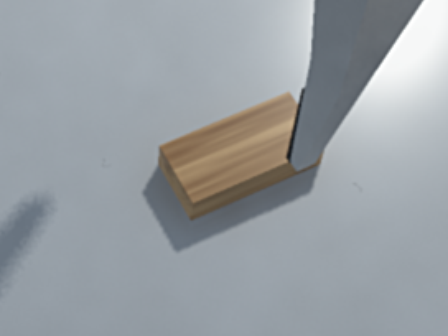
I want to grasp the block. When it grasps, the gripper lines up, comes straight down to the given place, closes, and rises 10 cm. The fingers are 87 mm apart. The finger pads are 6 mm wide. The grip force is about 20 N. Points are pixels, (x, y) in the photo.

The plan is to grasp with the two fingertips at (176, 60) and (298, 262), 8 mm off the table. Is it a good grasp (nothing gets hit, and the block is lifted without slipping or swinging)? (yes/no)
yes
